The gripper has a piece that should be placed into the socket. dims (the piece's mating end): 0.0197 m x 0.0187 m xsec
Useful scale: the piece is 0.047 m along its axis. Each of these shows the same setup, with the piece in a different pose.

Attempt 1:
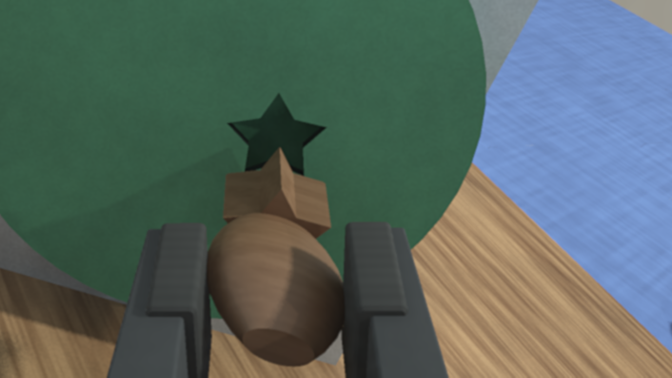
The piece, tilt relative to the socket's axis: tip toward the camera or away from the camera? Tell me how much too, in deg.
away, 2.3°
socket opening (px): (276, 139)

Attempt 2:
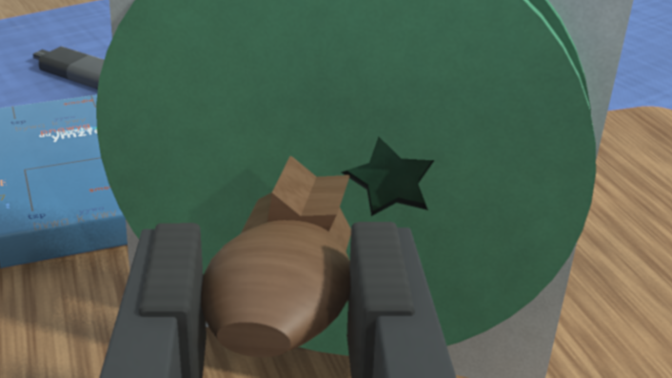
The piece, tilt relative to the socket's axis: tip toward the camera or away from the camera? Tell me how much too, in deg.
away, 6.1°
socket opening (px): (390, 179)
